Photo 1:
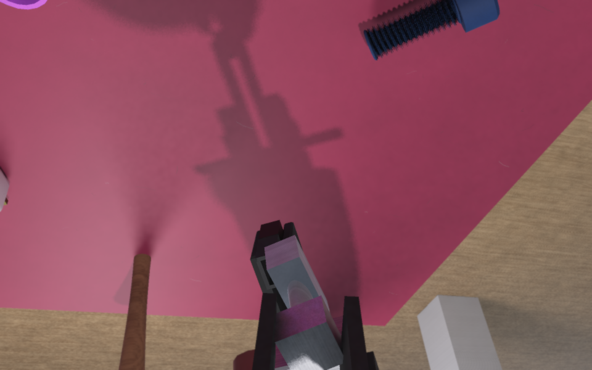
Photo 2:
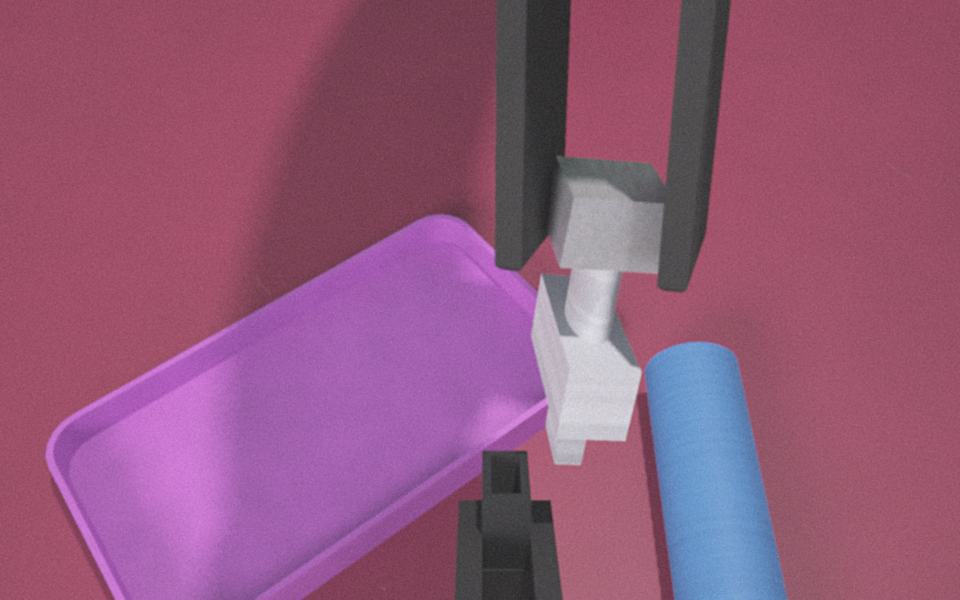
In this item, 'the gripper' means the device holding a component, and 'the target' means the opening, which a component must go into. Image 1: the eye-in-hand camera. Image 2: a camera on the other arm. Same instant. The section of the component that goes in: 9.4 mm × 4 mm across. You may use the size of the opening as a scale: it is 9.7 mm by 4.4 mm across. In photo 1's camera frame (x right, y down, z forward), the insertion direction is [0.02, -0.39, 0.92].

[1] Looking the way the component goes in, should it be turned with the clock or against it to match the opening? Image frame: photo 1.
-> With it

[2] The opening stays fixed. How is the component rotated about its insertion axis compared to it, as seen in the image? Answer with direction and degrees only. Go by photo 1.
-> counterclockwise 5 degrees

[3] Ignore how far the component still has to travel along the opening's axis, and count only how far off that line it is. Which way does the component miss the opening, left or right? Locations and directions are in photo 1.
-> right

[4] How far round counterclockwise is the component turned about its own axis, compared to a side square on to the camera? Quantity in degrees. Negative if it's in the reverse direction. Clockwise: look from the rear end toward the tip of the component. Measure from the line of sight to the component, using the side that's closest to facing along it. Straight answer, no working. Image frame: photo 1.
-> +13

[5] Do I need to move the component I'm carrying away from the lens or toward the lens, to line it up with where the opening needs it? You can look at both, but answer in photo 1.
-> I need to move it away from the lens.

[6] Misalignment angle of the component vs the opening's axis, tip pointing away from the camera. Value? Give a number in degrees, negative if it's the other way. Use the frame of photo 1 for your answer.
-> -2

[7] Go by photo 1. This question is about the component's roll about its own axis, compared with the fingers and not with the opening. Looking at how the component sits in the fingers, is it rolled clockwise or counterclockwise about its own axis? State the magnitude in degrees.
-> 24° counterclockwise

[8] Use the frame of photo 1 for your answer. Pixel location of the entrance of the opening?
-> [271, 271]

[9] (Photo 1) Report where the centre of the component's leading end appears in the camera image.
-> [292, 253]

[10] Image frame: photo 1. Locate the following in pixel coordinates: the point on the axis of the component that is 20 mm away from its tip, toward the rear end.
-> [299, 291]

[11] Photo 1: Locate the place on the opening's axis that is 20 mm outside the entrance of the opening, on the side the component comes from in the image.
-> [267, 308]

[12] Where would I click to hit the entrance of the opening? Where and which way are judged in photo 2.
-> [505, 473]

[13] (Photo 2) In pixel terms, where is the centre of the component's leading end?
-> [562, 445]

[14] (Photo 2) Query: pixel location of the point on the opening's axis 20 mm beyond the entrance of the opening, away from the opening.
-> [507, 355]

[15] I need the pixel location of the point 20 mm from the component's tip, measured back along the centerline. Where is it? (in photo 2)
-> [583, 336]

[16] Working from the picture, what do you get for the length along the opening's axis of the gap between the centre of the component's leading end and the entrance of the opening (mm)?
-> 1

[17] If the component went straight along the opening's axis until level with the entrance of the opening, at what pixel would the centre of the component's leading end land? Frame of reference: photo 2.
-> [562, 453]

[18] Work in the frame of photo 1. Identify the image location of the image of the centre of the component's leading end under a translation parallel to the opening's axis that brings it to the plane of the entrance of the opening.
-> [292, 251]

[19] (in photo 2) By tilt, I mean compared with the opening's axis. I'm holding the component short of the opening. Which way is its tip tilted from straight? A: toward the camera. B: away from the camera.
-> B

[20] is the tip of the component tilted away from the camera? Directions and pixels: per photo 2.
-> yes

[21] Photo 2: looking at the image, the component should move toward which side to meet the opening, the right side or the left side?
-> the left side

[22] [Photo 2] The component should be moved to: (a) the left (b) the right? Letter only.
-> a
